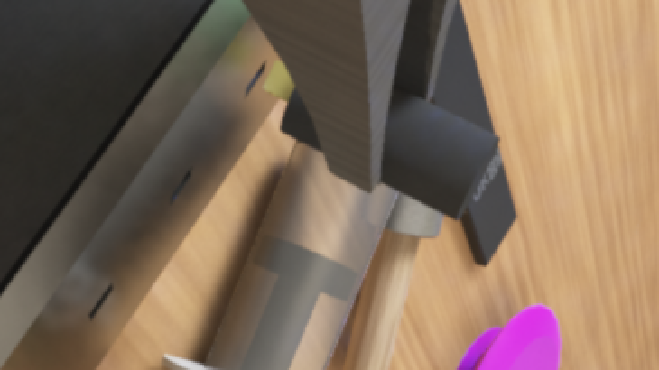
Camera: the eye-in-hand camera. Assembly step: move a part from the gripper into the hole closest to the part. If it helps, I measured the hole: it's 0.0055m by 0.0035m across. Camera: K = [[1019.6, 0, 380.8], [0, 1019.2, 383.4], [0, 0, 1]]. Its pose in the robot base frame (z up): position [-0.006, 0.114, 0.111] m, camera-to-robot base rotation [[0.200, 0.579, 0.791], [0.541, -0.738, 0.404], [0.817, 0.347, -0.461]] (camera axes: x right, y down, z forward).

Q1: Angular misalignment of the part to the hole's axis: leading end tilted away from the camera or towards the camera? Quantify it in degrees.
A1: away, 12°
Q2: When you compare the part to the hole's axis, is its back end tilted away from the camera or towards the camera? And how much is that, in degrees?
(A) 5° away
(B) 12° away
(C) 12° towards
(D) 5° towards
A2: C
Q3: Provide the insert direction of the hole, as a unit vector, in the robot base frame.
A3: [-0.54, -0.10, -0.84]
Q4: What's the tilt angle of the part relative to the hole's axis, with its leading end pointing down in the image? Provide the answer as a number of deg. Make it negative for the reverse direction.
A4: +6
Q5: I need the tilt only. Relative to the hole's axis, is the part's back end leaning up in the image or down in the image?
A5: up
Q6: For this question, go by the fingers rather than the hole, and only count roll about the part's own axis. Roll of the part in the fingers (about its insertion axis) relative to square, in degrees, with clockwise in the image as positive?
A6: -21°
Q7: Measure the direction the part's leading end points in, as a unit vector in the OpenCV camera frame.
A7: [-0.87, -0.47, 0.14]
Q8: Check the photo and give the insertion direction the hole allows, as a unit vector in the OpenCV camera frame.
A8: [-0.85, -0.53, -0.08]
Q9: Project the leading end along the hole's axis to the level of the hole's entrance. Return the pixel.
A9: [259, 68]
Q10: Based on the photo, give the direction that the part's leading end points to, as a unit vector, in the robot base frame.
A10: [-0.34, -0.07, -0.94]
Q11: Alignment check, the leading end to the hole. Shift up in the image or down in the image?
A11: down
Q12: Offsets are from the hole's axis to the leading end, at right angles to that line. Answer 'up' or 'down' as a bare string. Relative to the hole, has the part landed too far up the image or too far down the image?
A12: up
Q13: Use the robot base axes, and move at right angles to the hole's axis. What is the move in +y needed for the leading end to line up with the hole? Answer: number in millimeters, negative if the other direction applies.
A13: -1
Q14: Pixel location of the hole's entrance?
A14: [255, 78]
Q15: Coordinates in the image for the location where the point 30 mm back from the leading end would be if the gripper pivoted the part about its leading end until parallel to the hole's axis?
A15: [432, 179]
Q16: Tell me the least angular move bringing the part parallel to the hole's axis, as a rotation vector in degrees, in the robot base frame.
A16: [-2, 13, 0]
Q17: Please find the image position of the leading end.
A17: [271, 76]
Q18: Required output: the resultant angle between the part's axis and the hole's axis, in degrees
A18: 13°
